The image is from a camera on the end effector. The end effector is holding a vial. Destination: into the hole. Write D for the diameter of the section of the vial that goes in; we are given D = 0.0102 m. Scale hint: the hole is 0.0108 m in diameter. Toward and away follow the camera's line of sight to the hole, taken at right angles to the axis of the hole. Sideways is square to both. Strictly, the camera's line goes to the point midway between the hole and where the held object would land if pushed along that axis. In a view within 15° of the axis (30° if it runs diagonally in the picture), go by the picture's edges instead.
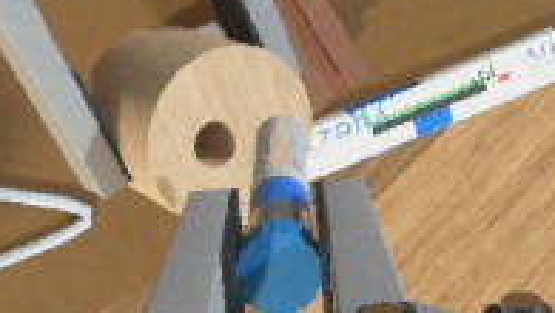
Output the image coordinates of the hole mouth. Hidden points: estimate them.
[215, 144]

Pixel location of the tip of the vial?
[280, 137]

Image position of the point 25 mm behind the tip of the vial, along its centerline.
[280, 173]

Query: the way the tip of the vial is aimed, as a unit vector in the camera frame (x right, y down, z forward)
[-0.02, -0.18, 0.98]

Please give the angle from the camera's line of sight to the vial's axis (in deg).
16

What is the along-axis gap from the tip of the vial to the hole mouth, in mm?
24.7

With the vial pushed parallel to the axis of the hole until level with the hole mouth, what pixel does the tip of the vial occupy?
[225, 116]

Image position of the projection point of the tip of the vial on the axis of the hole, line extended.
[270, 168]

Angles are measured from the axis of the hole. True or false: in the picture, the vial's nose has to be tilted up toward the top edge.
False

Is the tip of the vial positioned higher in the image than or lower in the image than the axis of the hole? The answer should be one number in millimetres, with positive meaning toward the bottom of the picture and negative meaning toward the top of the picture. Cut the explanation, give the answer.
-6.6

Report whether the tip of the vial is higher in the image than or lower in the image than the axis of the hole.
Higher

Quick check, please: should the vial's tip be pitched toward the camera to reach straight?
Yes

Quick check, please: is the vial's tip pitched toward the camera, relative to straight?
No

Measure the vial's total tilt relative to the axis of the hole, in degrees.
30
